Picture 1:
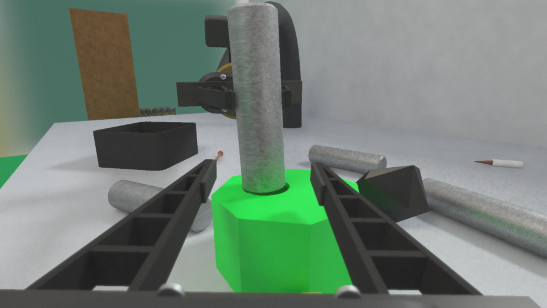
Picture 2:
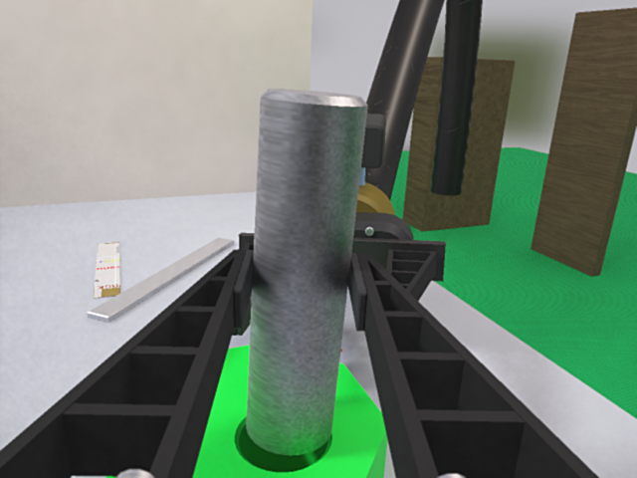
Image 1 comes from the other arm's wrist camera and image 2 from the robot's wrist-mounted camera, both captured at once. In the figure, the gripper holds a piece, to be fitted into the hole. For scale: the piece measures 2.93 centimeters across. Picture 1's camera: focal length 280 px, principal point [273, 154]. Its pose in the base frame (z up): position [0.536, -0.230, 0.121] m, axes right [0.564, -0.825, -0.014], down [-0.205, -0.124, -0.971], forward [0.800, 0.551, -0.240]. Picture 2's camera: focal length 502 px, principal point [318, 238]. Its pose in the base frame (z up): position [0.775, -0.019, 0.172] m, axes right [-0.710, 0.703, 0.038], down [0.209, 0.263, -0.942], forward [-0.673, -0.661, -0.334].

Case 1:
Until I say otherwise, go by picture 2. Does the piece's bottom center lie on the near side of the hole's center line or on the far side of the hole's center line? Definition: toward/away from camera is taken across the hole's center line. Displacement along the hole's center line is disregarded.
far side
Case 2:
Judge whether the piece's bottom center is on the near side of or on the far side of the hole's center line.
far side
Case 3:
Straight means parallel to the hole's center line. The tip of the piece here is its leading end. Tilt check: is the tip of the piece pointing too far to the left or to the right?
left
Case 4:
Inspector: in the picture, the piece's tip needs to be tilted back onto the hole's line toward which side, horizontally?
Right
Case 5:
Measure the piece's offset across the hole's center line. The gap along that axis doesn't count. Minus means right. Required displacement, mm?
1.8 mm
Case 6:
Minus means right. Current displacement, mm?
-1.8 mm
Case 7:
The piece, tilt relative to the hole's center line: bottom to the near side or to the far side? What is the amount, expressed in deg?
0.7 degrees to the near side
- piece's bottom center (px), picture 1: [264, 186]
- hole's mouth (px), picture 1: [266, 186]
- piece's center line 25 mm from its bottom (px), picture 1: [261, 151]
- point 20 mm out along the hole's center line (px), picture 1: [265, 158]
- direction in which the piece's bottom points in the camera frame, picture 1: [0.05, 0.96, 0.26]
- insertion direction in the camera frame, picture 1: [0.01, 0.97, 0.24]
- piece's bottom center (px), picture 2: [289, 428]
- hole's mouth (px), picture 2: [283, 435]
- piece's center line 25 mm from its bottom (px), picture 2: [293, 365]
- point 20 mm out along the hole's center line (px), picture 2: [284, 385]
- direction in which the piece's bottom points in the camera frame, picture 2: [-0.08, 0.94, 0.32]
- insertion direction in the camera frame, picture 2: [-0.04, 0.94, 0.33]
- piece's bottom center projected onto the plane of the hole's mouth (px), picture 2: [289, 430]
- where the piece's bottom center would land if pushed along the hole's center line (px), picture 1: [264, 187]
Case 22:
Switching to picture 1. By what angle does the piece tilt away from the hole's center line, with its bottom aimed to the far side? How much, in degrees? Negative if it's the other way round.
1.2
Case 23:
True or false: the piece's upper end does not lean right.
true
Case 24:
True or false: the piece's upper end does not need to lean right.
false
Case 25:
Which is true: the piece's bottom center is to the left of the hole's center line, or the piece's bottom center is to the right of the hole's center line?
left
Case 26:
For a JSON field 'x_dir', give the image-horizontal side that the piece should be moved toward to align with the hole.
right
